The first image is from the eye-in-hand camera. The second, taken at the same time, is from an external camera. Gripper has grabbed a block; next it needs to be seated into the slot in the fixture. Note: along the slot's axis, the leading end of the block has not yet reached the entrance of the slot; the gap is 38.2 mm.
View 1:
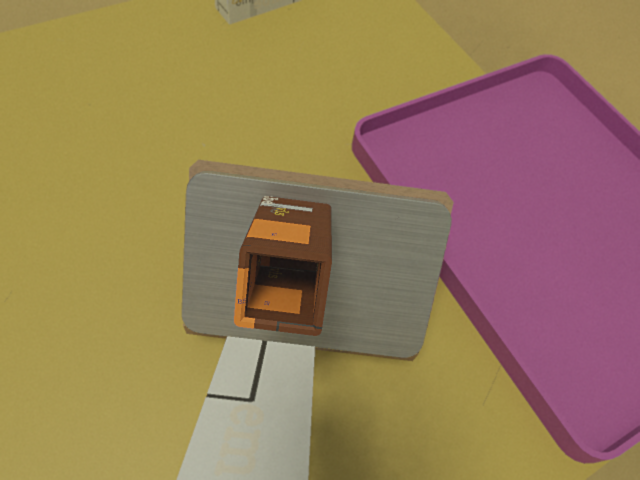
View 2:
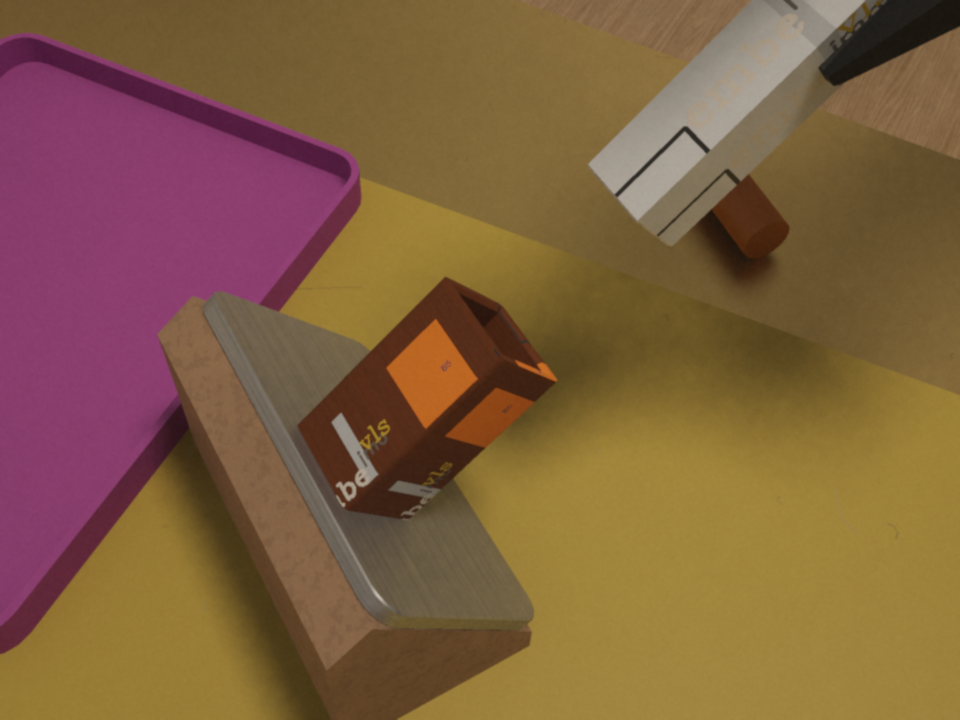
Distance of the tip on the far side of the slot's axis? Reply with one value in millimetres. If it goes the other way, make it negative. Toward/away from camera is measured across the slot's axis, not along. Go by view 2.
1.0

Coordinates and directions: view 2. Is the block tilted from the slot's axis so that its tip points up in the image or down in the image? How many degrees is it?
Down, 0.2°
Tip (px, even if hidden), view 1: [267, 376]
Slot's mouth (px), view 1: [281, 292]
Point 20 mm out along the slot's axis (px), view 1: [274, 328]
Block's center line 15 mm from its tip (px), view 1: [258, 425]
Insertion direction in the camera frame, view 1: [0.02, -0.36, 0.93]
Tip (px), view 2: [628, 207]
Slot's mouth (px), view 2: [501, 329]
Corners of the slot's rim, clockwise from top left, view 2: [455, 286], [501, 309], [547, 371], [502, 352]
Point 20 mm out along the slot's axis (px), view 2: [566, 267]
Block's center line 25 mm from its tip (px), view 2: [716, 121]
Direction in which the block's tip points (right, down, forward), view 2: [-0.69, 0.67, 0.26]
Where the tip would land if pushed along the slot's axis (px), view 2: [502, 329]
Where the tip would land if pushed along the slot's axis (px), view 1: [282, 295]

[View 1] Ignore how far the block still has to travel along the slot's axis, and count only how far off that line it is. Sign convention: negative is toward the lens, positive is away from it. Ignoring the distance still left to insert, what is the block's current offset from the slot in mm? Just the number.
0.8

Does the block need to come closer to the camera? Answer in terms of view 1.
Yes.
